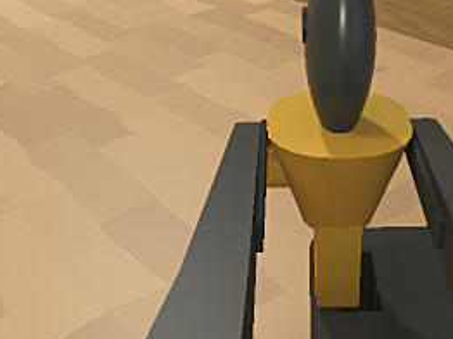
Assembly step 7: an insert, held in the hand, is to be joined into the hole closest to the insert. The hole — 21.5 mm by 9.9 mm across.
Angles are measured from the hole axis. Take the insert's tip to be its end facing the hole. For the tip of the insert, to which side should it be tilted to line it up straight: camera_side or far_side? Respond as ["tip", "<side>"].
["tip", "far_side"]
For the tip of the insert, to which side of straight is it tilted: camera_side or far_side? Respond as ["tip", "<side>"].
["tip", "camera_side"]
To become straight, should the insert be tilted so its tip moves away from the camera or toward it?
It should be tilted so its tip moves away from the camera.
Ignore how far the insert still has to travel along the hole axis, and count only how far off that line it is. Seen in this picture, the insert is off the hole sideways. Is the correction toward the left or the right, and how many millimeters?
Toward the right, 4.9 mm
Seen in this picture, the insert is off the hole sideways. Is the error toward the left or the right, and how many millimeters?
Toward the left, 4.9 mm
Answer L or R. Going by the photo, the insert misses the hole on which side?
L
